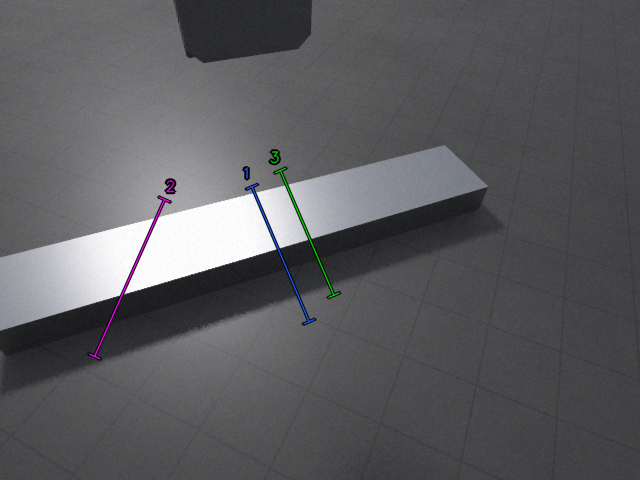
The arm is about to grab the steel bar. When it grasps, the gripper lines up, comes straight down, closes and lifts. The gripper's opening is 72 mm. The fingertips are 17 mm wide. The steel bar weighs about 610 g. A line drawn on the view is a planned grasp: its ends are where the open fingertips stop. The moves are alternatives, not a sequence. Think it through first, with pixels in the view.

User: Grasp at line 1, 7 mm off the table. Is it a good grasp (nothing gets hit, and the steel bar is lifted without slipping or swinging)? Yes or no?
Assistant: Open fingertips: (251, 186) and (309, 321)
Way in: clear.
The fingers overlap it by 6 mm from their tips.
Width at the pads: 31 mm
Once gripped, the pads press on it head-on.
Weight: about 610 g
Center of mass: (266, 231), 2 mm horizontally from the middle of where it's gripped
The pads can hold that.
Answer: Yes

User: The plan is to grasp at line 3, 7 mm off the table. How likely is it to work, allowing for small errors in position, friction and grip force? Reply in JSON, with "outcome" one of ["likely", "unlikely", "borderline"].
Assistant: Open fingertips: (280, 170) and (333, 295)
Way in: clear.
The fingers overlap it by 6 mm from their tips.
Width at the pads: 32 mm
Once gripped, the pads press on it head-on.
Weight: about 610 g
Center of mass: (266, 231), 15 mm horizontally from the middle of where it's gripped
The pads can hold that.
Answer: {"outcome": "likely"}
